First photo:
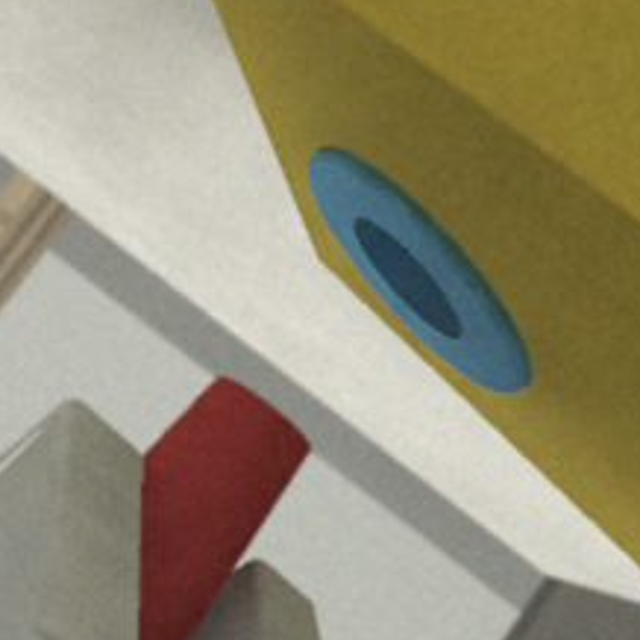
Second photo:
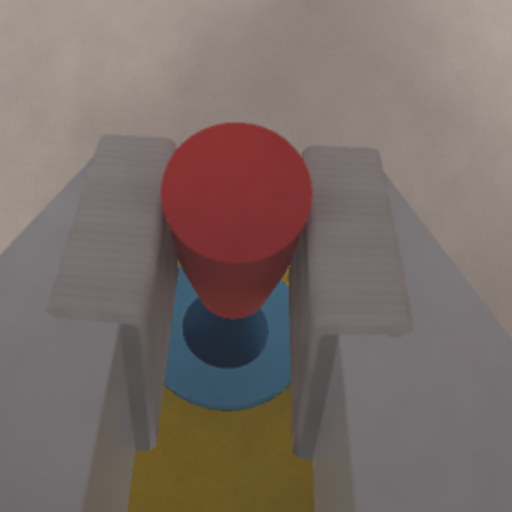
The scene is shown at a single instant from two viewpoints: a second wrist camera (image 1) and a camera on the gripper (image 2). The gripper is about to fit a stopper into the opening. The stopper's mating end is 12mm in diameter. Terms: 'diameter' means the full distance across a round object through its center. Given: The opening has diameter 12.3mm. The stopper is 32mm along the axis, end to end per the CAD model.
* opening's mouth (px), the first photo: (406, 278)
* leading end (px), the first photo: (263, 413)
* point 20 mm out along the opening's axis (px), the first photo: (209, 443)
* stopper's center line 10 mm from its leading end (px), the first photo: (184, 513)
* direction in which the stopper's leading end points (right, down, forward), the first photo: [0.63, -0.77, 0.13]
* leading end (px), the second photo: (233, 282)
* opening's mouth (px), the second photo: (225, 328)
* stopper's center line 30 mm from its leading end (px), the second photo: (236, 199)
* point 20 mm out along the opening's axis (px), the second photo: (246, 264)
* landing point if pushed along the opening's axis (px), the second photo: (219, 328)
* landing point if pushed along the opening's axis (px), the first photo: (413, 288)
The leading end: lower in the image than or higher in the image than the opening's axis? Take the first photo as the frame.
lower
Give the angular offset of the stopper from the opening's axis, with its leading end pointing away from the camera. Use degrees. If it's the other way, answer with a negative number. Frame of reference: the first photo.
9
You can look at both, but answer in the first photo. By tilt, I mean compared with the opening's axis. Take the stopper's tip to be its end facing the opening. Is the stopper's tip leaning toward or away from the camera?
It's leaning away from the camera.
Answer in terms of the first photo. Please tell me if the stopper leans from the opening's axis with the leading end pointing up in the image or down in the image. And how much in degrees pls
up, 11°
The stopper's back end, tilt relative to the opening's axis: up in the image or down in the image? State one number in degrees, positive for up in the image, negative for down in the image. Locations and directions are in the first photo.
-11
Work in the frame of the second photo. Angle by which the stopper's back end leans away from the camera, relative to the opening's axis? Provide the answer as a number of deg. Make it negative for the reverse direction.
-14
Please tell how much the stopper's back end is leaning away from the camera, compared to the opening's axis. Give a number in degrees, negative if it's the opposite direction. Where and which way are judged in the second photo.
-14
